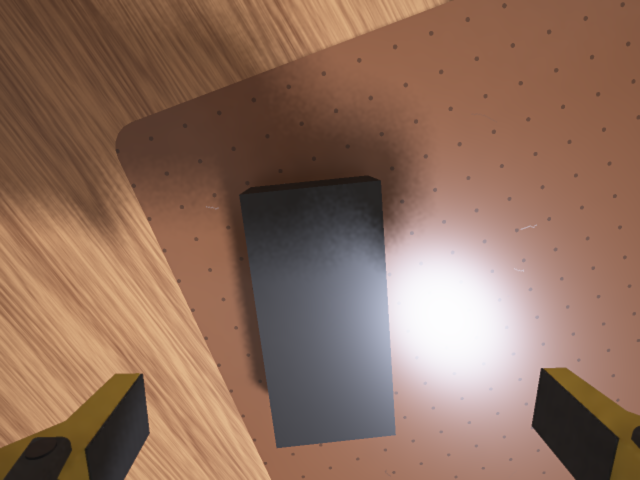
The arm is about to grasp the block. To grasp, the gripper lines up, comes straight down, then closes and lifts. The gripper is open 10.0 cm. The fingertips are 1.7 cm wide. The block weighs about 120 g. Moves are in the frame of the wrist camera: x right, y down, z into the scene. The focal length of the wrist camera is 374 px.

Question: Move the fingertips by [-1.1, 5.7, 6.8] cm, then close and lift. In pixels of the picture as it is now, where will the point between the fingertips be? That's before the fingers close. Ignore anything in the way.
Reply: [310, 464]

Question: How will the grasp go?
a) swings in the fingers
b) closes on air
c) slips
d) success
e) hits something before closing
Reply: b

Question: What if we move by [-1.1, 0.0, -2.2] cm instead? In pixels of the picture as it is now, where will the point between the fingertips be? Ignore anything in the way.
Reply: [294, 448]

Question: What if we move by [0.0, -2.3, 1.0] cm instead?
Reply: [342, 304]
